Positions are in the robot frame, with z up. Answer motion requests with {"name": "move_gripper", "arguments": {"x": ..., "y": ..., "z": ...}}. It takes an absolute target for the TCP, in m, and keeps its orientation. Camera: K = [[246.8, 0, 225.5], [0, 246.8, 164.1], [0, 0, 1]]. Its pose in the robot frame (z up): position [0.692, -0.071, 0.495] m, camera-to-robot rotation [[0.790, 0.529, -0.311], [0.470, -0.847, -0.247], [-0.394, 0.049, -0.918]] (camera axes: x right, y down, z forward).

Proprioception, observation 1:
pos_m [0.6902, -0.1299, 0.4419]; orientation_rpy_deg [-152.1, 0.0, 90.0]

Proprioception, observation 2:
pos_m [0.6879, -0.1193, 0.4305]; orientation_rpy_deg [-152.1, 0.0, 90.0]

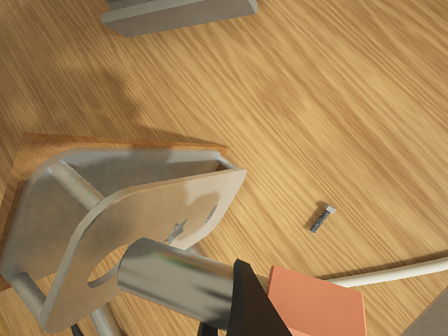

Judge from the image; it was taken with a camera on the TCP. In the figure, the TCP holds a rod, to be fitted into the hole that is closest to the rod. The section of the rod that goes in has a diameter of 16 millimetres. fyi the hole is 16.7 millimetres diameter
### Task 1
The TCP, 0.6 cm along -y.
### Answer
{"name": "move_gripper", "arguments": {"x": 0.6879, "y": -0.1253, "z": 0.4305}}

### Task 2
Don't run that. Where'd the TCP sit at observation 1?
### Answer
[0.6902, -0.1299, 0.4419]

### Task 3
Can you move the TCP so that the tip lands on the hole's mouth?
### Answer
{"name": "move_gripper", "arguments": {"x": 0.6816, "y": -0.1266, "z": 0.4302}}
